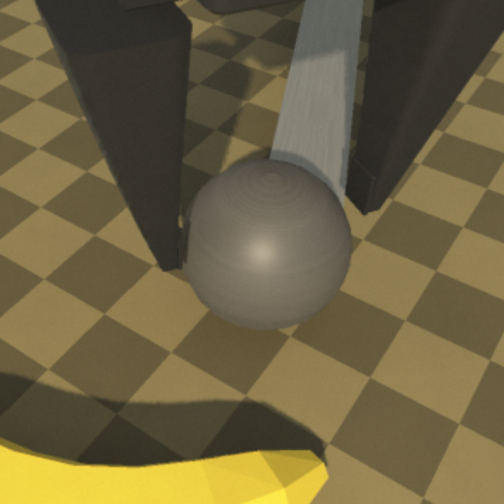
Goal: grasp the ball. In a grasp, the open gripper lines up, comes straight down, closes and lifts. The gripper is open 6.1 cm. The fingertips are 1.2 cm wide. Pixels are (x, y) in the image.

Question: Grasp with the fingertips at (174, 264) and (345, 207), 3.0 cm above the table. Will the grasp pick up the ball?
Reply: Yes.
